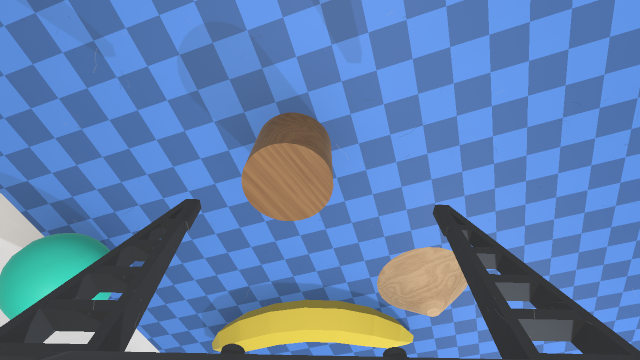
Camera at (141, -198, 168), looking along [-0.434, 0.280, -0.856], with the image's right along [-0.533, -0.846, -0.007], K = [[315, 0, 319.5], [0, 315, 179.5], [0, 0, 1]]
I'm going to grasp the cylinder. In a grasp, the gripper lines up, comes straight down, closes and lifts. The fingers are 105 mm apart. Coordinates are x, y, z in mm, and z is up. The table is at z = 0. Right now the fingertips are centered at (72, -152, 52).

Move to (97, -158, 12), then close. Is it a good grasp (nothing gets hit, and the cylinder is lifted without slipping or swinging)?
No.

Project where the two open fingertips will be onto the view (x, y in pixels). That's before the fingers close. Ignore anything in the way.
(202, 119) and (404, 124)

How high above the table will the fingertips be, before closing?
12 mm

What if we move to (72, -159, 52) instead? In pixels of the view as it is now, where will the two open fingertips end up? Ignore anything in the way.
(212, 196) and (448, 202)

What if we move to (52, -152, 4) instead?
(249, 180) and (422, 184)

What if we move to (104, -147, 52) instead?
(137, 152) and (393, 158)

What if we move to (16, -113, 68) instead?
(210, 328) and (413, 332)
